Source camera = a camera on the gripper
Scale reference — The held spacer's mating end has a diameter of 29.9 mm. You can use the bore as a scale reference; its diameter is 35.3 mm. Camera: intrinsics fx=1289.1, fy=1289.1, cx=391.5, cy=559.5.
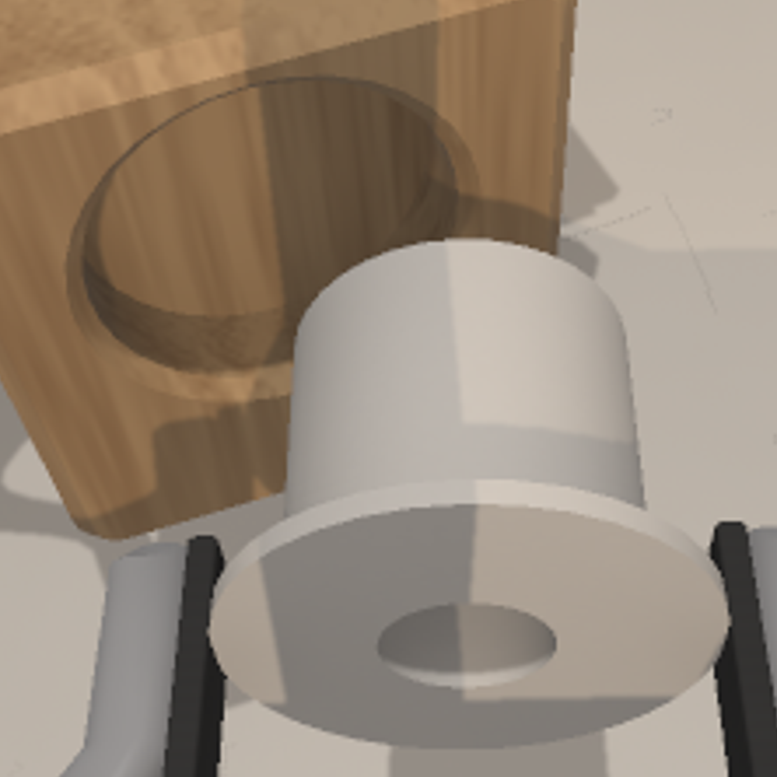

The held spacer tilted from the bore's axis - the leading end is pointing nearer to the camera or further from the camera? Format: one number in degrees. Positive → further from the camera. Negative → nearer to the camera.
5.1
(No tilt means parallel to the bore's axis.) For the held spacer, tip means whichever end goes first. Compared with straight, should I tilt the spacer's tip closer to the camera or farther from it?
Closer to the camera.
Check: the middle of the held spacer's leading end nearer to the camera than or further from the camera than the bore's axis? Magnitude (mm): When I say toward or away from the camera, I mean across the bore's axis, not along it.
7.5 mm further
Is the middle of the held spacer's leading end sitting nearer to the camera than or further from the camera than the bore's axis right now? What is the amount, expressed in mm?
7.5 mm further
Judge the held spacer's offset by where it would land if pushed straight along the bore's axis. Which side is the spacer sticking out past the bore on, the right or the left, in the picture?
right
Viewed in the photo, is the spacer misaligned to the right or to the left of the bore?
Right
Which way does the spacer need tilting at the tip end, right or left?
Left
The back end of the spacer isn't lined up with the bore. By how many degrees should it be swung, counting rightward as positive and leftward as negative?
+17.6°
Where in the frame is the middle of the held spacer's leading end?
(459, 360)
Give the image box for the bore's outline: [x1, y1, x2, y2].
[87, 95, 462, 389]
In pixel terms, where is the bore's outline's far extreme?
(334, 368)
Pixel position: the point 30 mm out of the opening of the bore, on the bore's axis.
(381, 523)
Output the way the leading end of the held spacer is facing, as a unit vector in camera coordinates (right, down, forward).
[0.01, -0.85, 0.52]
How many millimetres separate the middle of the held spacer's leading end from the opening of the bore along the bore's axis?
12.7 mm
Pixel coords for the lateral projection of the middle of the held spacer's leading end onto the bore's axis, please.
(320, 362)
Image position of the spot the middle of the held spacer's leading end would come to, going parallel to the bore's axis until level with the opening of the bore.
(415, 262)
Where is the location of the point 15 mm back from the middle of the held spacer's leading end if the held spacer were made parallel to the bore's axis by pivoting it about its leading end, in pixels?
(518, 491)
